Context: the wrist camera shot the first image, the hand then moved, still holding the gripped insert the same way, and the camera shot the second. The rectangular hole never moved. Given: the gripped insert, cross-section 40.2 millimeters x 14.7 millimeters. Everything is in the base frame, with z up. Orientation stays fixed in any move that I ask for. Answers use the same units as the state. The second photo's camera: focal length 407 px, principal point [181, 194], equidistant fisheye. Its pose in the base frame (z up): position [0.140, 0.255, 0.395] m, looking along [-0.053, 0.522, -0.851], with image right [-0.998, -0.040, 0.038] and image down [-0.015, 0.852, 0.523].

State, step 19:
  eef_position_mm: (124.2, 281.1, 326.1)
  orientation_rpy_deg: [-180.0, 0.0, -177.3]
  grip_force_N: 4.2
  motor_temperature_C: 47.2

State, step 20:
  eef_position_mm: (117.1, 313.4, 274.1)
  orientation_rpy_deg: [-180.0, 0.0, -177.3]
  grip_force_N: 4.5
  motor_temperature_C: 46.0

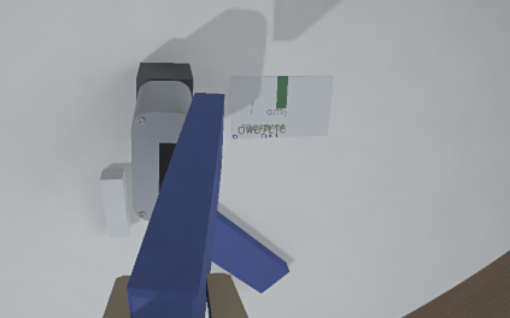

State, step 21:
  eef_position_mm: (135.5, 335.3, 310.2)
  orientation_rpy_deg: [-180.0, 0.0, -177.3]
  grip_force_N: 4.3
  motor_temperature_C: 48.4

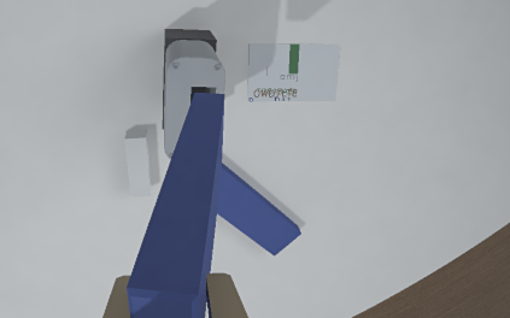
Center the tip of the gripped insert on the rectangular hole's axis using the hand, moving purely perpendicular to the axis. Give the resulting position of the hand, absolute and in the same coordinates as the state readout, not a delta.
(134.6, 346.5, 310.2)

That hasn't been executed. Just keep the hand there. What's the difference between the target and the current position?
(0.0, 0.0, 0.0)

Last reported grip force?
4.3 N
